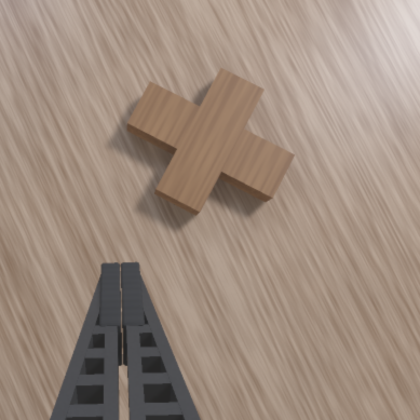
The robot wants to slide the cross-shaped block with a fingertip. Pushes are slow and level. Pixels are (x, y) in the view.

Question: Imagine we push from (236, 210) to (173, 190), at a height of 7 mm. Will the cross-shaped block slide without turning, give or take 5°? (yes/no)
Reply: no
